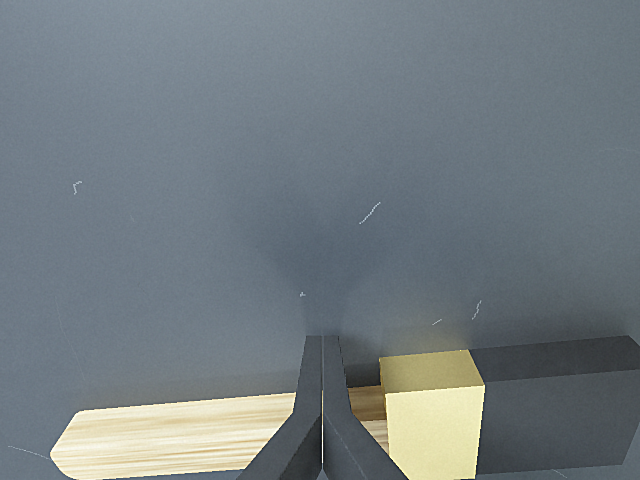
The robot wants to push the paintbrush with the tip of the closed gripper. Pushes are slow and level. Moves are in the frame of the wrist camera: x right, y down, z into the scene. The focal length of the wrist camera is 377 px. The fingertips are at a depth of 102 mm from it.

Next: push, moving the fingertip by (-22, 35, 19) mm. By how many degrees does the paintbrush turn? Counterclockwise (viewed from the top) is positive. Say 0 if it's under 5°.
17

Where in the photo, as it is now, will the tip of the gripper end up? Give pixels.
(252, 453)

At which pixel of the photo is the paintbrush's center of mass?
(383, 422)

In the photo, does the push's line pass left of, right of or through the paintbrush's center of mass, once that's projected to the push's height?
Left of it

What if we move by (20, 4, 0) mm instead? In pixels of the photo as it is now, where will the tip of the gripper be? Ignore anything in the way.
(394, 380)
